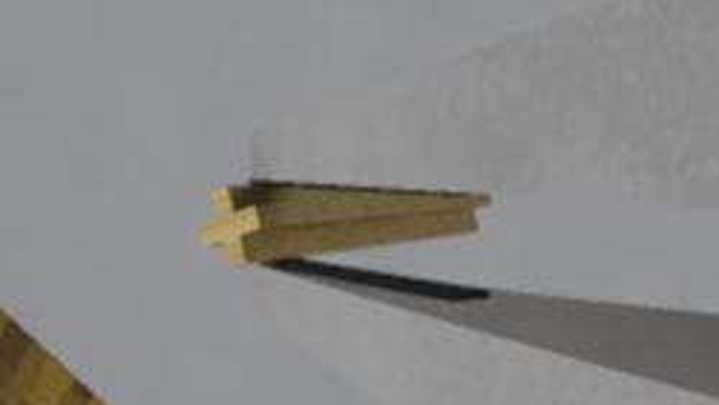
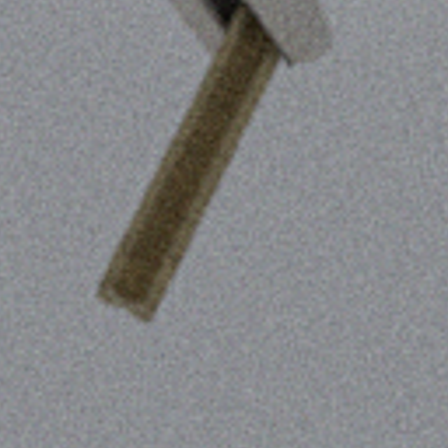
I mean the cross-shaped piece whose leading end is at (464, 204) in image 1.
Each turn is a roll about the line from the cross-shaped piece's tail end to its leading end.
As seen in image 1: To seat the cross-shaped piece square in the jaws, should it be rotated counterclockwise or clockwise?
Clockwise
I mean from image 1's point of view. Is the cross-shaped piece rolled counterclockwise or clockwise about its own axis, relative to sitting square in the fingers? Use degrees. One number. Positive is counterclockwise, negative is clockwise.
+17
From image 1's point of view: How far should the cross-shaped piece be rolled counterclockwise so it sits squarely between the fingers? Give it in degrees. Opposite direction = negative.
-17
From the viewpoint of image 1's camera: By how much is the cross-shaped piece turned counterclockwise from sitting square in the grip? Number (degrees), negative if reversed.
+17
